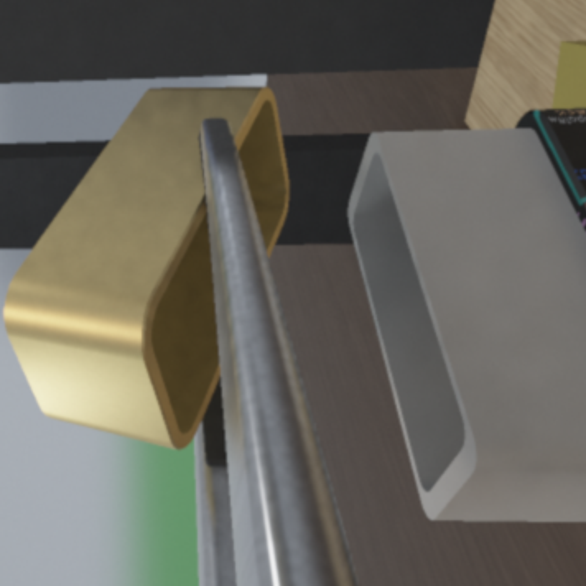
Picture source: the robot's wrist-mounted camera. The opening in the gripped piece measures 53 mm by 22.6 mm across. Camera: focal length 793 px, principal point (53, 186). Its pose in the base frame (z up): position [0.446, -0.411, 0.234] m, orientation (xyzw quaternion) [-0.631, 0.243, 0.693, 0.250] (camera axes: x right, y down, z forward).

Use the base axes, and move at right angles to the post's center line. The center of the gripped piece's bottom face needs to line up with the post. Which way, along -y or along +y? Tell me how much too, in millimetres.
-y, 9.7 mm

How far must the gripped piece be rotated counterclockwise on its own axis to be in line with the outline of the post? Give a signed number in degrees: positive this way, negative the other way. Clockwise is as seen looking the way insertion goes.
-11.4

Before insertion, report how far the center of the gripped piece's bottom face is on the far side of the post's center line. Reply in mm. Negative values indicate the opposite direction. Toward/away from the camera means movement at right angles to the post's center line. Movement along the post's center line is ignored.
4.8

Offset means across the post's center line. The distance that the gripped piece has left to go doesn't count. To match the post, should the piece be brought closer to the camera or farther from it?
Closer

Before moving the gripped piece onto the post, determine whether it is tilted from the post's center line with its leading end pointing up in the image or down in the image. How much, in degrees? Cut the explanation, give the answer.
down, 7.4°

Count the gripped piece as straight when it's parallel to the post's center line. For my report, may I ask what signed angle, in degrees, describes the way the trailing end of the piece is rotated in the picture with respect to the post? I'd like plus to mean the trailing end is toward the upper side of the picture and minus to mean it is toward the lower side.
+7.4°

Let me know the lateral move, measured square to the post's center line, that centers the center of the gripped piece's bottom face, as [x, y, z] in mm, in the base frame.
[-0.7, -9.7, 0.0]

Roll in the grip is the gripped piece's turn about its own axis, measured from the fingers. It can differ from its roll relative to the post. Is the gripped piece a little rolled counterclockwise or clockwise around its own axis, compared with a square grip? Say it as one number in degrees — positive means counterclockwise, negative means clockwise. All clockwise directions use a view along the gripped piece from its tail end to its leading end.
8.0

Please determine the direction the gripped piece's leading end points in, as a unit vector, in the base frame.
[0.30, -0.36, -0.88]

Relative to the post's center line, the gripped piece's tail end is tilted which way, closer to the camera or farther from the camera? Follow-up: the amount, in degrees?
farther, 26.9°

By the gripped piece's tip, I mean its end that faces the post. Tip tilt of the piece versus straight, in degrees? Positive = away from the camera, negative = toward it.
-26.9°

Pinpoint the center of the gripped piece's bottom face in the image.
(231, 251)

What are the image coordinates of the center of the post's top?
(398, 308)

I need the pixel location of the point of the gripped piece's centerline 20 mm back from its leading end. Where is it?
(111, 238)

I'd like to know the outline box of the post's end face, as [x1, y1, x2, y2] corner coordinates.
[346, 123, 481, 527]

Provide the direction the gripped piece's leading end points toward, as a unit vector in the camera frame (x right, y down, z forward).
[0.84, 0.06, -0.53]

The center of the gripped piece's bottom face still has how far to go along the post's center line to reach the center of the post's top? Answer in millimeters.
21.7 mm

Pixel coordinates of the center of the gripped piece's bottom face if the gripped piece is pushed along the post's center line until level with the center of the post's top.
(383, 248)
